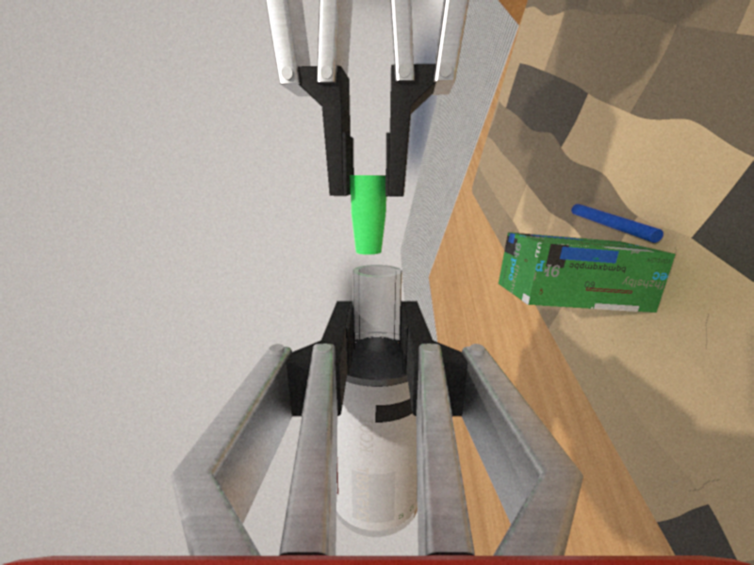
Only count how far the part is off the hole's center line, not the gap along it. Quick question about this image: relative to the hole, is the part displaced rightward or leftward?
It's displaced leftward.
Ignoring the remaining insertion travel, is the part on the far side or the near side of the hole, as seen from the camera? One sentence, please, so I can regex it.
It is on the far side.
